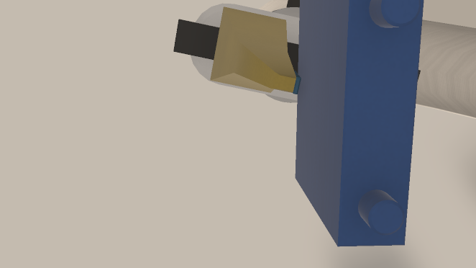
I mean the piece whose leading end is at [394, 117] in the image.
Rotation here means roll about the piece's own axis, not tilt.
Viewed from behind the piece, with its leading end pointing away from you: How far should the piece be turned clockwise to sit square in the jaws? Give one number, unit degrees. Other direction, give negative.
-11.4
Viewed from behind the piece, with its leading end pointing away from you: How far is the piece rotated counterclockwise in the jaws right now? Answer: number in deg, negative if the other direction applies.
-11.4
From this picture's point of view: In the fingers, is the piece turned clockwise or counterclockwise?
counterclockwise
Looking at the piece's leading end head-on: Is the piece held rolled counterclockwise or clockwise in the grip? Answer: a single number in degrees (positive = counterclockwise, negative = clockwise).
+11.4
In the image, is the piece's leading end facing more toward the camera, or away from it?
toward
